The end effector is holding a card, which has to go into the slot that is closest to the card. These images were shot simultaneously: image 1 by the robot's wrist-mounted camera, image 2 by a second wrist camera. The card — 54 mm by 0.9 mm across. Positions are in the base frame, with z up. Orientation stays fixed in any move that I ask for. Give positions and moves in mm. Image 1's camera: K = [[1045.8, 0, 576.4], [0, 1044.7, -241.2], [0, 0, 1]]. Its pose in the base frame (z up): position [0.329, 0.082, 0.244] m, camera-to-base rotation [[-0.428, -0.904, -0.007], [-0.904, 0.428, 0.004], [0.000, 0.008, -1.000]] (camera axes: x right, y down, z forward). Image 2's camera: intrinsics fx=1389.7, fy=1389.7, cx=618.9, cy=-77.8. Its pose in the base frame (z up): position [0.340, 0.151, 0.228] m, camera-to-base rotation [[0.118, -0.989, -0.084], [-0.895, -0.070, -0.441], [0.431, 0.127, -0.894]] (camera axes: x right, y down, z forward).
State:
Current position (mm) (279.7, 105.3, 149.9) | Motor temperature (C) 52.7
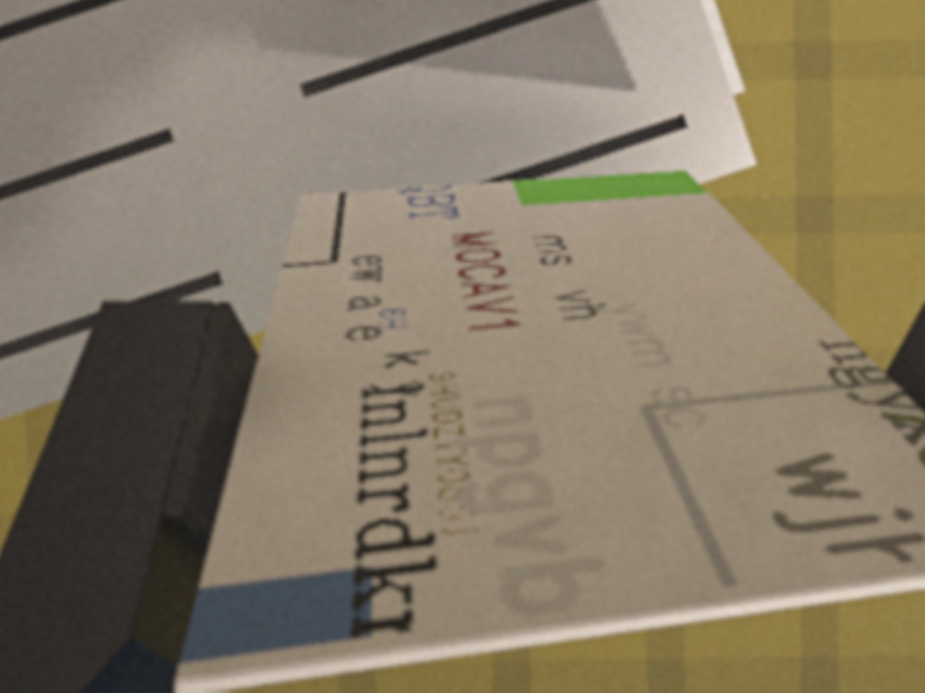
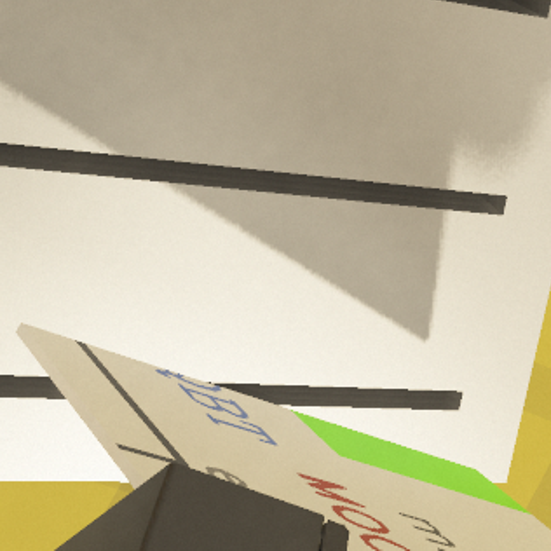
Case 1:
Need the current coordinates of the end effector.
(279.7, 105.3, 149.9)
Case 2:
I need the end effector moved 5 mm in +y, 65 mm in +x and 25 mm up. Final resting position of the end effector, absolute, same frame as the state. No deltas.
(344.7, 110.3, 174.9)
